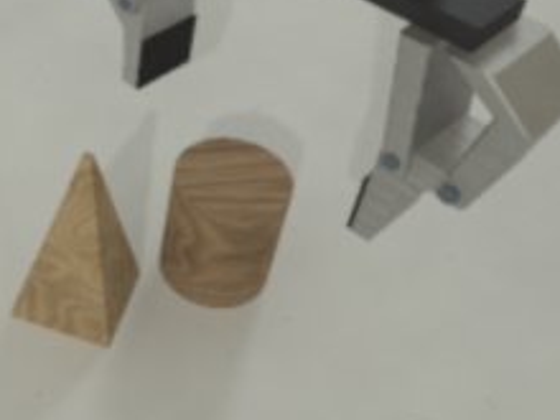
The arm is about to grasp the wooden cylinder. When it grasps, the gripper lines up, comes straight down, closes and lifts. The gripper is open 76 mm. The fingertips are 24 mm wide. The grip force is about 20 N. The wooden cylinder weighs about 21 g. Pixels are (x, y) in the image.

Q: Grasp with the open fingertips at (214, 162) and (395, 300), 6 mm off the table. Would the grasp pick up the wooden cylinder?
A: No
